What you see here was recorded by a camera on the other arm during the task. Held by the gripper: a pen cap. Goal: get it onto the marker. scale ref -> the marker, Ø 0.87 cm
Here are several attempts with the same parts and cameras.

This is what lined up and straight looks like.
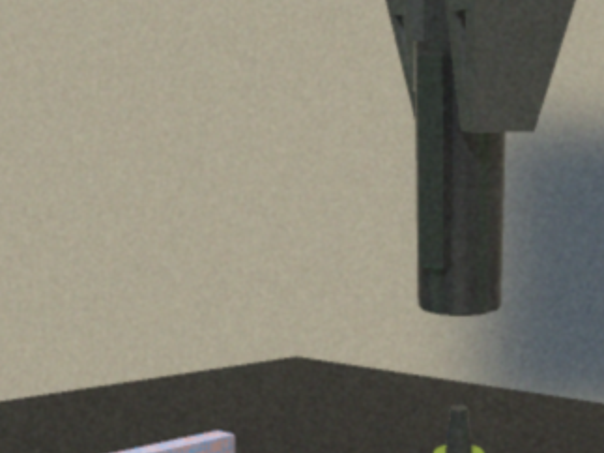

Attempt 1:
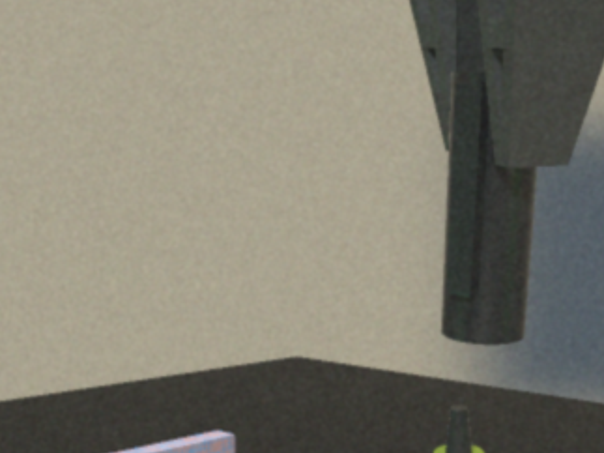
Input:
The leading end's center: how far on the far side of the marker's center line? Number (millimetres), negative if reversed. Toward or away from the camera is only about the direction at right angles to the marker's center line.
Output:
-1.8

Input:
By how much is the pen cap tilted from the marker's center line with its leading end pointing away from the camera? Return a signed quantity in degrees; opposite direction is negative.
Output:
-2.7
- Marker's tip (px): x=459, y=407

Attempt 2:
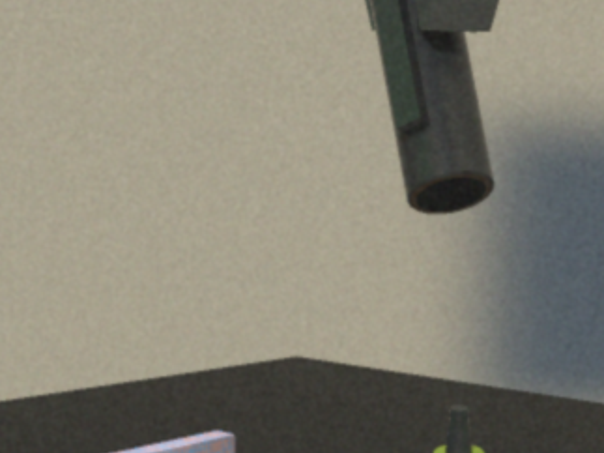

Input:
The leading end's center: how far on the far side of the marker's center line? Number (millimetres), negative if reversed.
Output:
-1.4

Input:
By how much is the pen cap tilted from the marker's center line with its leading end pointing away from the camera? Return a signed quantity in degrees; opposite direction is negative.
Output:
-32.5
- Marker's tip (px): x=459, y=407

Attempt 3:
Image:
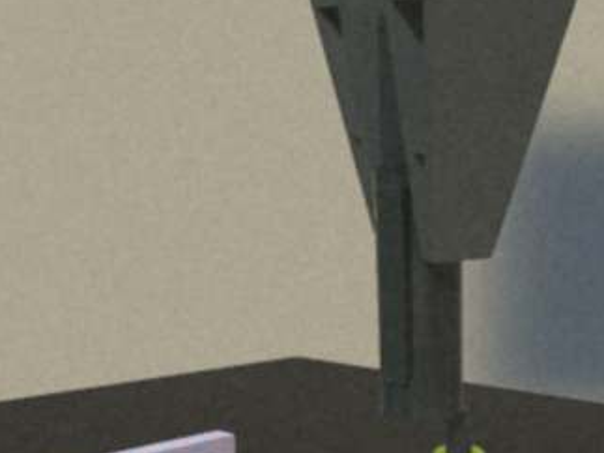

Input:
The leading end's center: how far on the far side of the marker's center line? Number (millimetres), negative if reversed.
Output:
-2.1

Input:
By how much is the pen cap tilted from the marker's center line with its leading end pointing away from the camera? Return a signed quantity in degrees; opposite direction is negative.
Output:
0.0
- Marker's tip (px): x=459, y=407

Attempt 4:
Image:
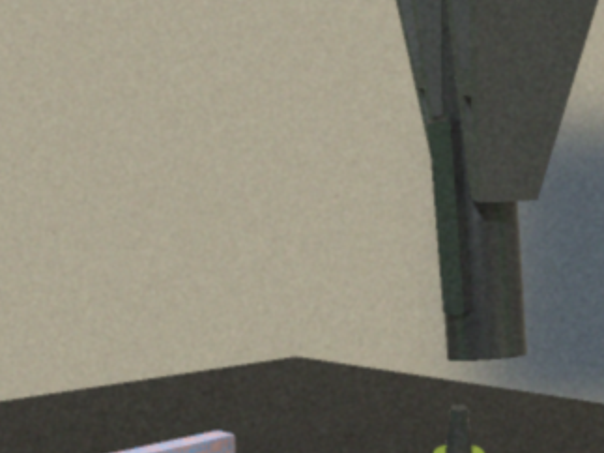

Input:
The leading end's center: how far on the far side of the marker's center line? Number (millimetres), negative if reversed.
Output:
3.2

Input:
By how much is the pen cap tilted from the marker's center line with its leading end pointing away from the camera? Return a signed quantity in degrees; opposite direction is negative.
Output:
-13.9
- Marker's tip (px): x=459, y=407
